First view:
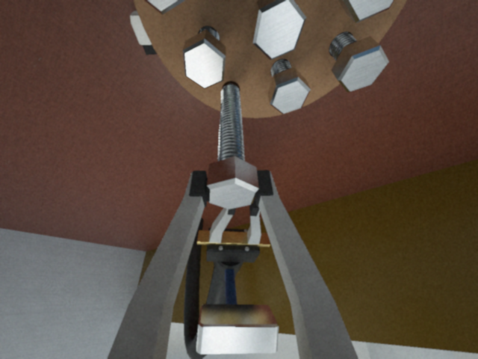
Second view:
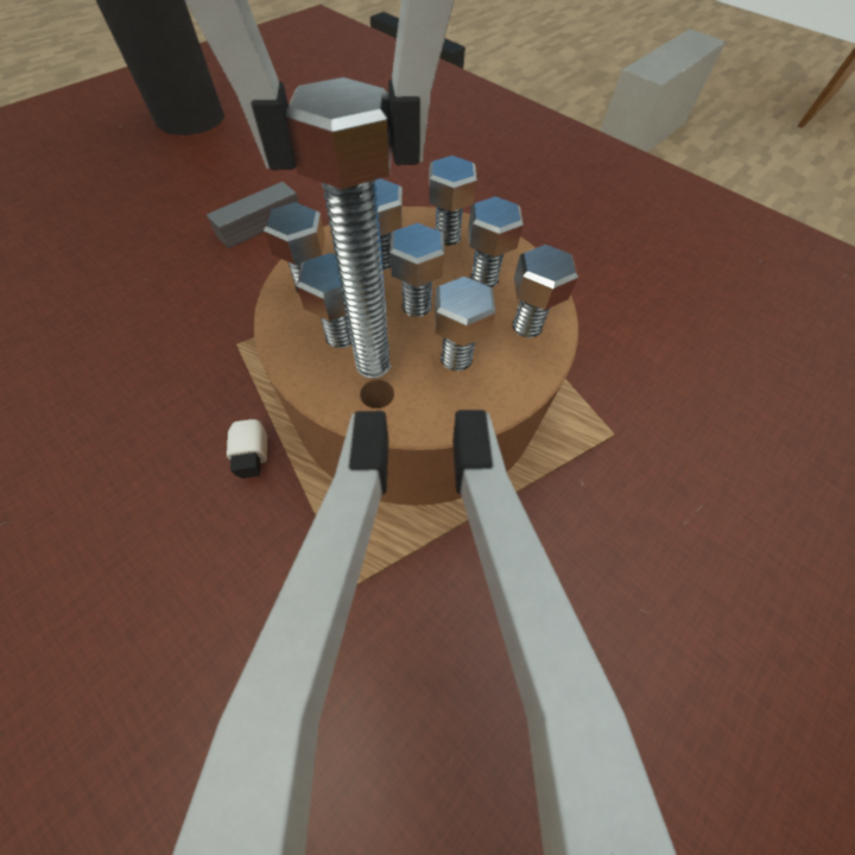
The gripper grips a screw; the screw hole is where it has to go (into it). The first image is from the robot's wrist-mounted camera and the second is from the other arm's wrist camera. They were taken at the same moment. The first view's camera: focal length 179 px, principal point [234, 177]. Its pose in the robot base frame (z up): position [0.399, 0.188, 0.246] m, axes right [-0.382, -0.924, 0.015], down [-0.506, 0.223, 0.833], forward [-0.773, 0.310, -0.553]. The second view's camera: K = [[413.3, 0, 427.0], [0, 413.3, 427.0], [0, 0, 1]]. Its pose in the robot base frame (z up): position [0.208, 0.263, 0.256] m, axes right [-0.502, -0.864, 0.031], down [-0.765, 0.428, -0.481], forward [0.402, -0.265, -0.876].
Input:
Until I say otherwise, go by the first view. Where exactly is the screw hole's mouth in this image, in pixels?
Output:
[230, 89]
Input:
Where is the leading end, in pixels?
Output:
[230, 92]
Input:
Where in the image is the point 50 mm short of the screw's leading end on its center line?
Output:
[231, 130]
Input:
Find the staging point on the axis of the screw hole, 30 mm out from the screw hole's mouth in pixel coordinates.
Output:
[231, 110]
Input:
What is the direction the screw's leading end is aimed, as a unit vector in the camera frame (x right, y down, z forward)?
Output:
[-0.02, -0.80, 0.60]
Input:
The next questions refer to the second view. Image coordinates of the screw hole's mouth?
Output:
[377, 394]
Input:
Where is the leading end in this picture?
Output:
[373, 366]
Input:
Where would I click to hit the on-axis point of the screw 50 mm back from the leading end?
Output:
[361, 274]
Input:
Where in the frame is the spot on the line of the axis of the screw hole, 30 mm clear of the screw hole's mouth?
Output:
[371, 354]
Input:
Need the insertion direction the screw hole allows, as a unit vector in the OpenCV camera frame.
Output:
[-0.03, 0.48, 0.88]
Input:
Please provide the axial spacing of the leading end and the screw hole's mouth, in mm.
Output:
14.5 mm
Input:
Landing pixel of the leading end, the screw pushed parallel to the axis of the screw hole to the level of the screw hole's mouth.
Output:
[375, 384]
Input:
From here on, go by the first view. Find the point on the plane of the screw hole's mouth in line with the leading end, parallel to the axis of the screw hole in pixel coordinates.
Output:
[230, 83]
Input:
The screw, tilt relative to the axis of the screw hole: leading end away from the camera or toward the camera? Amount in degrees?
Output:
Away, 3.4°
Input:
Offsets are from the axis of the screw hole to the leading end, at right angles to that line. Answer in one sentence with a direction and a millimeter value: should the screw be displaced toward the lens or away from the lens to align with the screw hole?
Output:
It should be displaced 5.9 mm away from the lens.
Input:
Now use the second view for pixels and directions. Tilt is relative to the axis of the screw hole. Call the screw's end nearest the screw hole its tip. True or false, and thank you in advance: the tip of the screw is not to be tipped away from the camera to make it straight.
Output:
False
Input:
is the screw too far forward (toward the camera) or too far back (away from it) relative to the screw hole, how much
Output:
too far back, 5.9 mm
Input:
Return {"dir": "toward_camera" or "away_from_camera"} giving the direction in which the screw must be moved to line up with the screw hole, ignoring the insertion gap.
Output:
{"dir": "toward_camera"}
